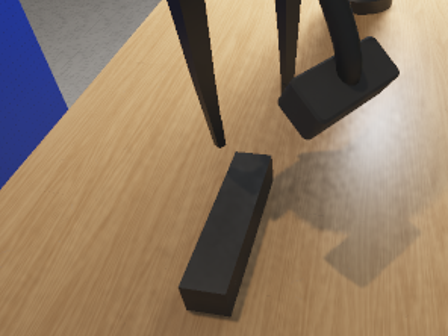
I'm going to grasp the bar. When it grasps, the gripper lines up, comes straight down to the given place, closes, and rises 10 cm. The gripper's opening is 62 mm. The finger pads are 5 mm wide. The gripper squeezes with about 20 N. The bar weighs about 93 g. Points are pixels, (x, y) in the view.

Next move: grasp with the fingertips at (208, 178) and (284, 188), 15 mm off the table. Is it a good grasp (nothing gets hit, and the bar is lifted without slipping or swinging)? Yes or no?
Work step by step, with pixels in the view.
Way in: clear.
The fingers overlap it by 11 mm from their tips.
Width at the pads: 29 mm
Once gripped, the pads press on it head-on.
Weight: about 93 g
Center of mass: (233, 224), 42 mm horizontally from the middle of where it's gripped
The pads can hold that.
Answer: Yes
